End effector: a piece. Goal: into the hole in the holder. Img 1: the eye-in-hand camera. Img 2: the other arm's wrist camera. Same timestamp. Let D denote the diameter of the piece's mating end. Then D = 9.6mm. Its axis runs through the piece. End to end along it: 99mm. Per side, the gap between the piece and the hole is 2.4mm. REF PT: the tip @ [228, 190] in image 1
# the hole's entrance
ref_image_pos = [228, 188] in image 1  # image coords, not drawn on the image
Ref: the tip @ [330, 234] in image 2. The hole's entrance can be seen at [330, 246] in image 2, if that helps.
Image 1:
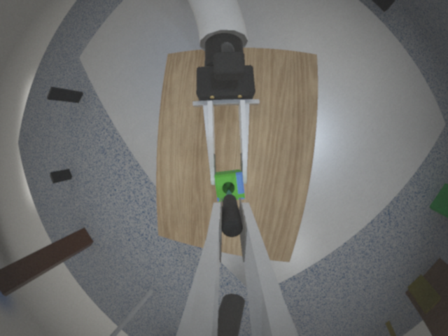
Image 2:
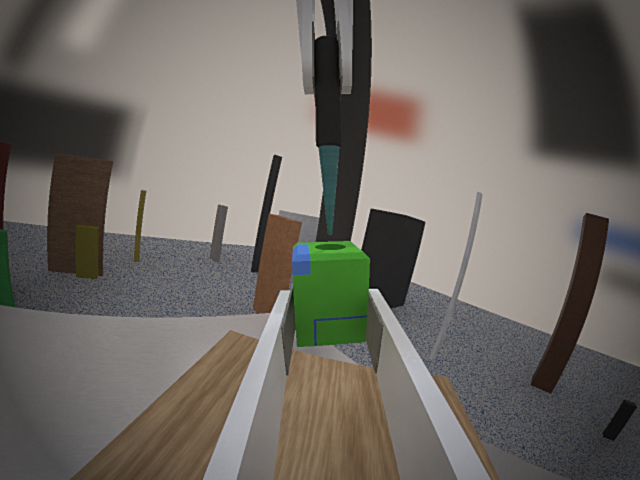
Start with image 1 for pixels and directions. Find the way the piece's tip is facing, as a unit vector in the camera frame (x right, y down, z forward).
[0.01, -0.08, 1.00]
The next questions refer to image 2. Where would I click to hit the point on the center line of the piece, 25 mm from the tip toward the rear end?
[329, 180]
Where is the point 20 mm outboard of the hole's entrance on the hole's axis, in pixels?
[329, 202]
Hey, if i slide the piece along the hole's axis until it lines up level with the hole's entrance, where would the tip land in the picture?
[330, 246]
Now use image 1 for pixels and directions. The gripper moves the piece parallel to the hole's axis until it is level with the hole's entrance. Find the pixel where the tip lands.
[228, 189]
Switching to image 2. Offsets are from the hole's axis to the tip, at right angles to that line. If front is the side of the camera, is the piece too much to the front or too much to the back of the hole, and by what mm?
Too much to the back, 1.9 mm.
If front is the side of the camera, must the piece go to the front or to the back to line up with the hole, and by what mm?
To the front, 1.9 mm.
